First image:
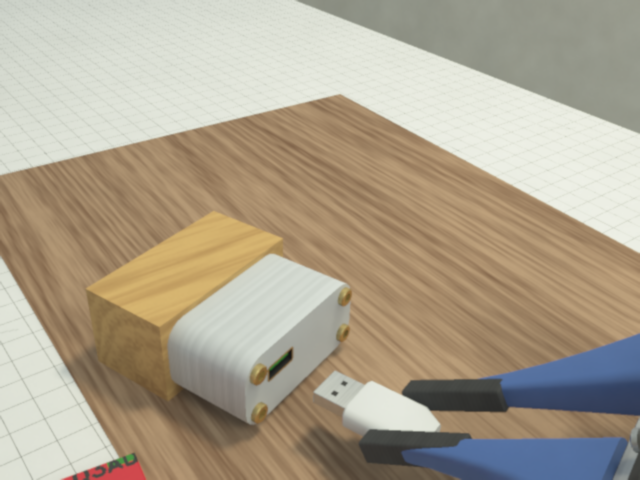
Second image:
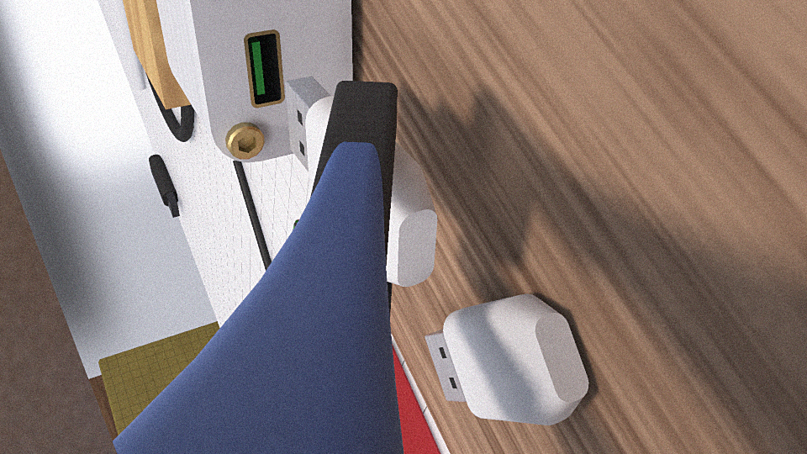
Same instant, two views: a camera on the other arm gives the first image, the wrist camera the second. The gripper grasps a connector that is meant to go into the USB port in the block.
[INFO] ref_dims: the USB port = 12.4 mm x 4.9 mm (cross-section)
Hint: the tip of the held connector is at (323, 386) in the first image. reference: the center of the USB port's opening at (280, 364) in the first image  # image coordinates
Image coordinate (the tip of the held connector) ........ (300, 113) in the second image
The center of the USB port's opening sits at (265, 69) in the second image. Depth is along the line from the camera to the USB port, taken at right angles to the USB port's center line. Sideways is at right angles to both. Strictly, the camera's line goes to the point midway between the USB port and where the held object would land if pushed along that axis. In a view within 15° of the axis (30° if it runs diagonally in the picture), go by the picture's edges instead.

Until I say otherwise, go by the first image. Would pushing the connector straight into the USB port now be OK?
Yes. It's lined up and straight, so guide it straight in.
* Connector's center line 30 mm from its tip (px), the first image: (409, 429)
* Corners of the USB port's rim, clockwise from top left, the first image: (268, 368), (292, 347), (292, 359), (268, 380)
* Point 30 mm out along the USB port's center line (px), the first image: (360, 403)
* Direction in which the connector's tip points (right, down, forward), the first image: [-0.82, -0.32, 0.47]
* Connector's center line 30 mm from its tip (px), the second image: (389, 217)
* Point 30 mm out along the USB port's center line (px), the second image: (335, 152)
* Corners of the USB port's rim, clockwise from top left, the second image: (247, 37), (275, 32), (281, 99), (254, 105)
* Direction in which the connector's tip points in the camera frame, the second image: [-0.48, -0.55, 0.68]
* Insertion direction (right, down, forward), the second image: [-0.48, -0.55, 0.68]
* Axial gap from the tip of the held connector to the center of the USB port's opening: 16.7 mm
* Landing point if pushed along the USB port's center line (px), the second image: (265, 70)
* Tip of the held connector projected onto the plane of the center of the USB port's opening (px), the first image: (280, 364)
